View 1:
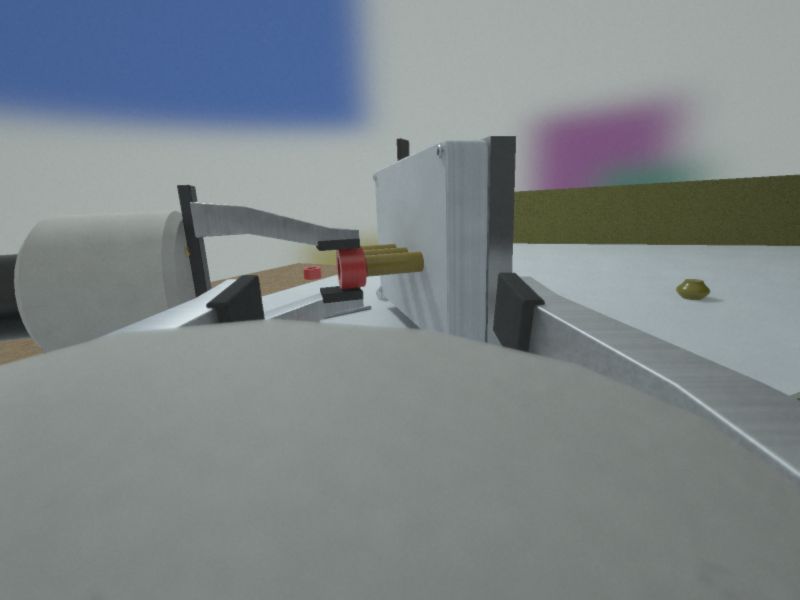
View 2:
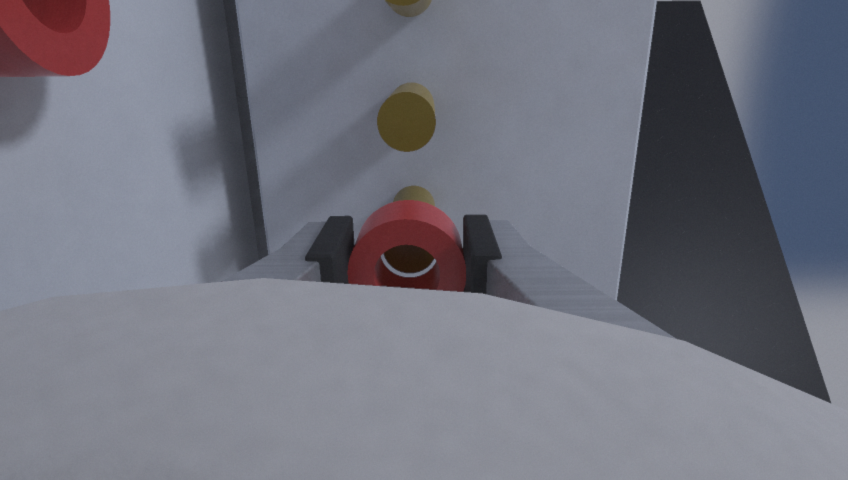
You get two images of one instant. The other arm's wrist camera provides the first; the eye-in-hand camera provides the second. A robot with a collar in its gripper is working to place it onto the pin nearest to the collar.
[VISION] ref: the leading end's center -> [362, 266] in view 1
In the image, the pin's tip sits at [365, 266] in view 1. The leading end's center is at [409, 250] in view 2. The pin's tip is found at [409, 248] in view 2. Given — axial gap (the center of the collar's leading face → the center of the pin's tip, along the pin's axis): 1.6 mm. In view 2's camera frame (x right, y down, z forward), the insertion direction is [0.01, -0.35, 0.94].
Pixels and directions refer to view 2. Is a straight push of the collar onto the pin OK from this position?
Yes. It's lined up and straight, so slide it straight on.
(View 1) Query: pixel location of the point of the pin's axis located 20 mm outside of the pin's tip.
[332, 269]
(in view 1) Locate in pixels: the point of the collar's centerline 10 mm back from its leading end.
[346, 268]
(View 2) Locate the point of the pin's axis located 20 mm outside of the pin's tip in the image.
[406, 285]
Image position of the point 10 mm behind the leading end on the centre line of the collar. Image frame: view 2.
[407, 267]
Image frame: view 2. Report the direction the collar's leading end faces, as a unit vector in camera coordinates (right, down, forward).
[0.01, -0.35, 0.94]
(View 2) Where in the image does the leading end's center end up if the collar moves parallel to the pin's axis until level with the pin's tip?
[409, 247]
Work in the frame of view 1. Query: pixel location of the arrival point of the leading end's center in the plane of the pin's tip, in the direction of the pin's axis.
[365, 266]
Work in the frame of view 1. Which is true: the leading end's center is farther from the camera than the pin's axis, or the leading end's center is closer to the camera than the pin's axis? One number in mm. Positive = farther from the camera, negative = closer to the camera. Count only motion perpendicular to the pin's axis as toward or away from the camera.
0
